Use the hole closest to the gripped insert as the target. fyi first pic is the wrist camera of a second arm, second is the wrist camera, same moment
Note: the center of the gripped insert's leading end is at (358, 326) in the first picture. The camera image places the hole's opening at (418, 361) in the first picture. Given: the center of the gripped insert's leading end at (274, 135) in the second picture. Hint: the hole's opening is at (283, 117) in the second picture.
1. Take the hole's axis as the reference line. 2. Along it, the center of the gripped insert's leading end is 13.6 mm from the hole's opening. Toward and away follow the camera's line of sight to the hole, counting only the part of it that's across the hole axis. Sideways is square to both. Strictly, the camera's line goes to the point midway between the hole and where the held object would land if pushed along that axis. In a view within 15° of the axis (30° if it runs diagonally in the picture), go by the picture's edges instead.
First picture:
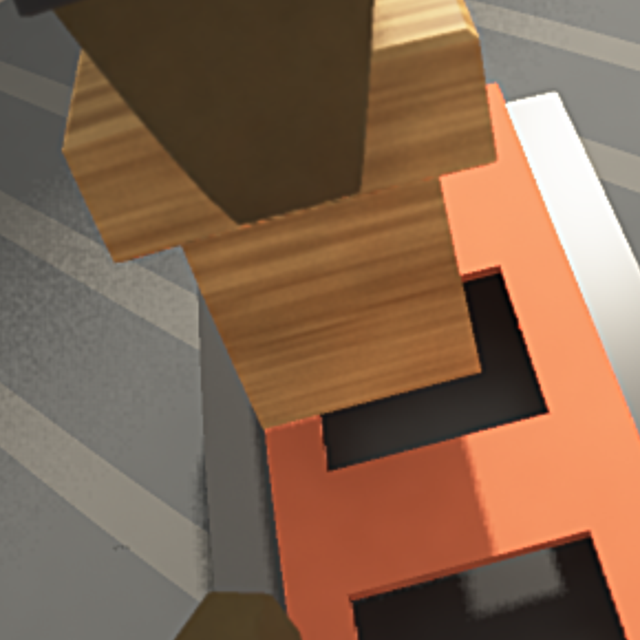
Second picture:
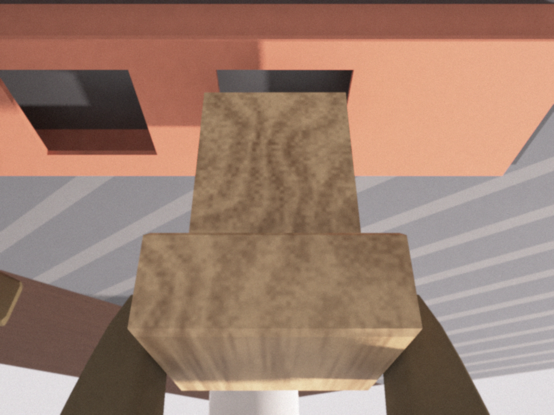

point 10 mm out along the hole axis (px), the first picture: (407, 319)
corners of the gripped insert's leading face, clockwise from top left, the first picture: (256, 286), (438, 238), (475, 373), (269, 427)
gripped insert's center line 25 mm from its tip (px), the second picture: (274, 217)
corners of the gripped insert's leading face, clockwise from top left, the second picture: (208, 92), (341, 92), (328, 170), (221, 170)
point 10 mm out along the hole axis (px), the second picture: (284, 143)
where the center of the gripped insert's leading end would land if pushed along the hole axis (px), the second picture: (274, 98)
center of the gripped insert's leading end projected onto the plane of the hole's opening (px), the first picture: (376, 383)
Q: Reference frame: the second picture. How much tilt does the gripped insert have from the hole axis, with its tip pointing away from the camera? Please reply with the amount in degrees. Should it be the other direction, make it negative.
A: 0
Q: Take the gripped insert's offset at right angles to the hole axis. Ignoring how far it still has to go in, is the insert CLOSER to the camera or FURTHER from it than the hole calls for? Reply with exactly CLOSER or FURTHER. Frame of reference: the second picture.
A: CLOSER
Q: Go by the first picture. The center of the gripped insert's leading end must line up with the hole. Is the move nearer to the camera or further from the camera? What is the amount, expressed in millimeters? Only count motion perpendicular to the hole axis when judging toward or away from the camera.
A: further, 2 mm
